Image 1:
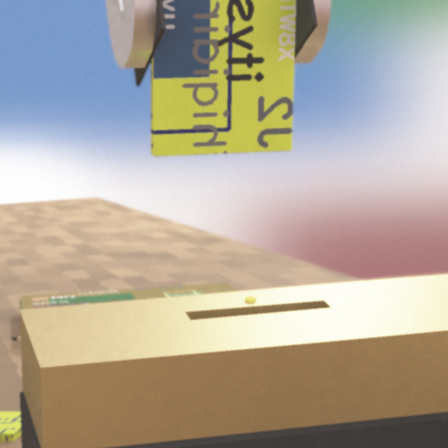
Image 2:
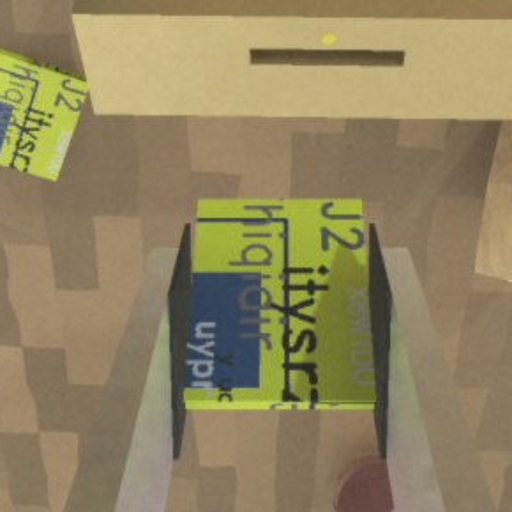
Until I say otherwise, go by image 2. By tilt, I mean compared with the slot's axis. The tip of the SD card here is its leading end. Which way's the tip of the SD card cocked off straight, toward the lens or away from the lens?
Away

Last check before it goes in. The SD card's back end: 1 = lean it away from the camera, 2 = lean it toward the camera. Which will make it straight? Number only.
1

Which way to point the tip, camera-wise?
Toward the camera.

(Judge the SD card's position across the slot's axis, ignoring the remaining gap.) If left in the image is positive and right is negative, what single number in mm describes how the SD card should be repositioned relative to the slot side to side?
-7.4 mm

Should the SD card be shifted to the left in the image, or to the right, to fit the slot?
It should be shifted to the right.
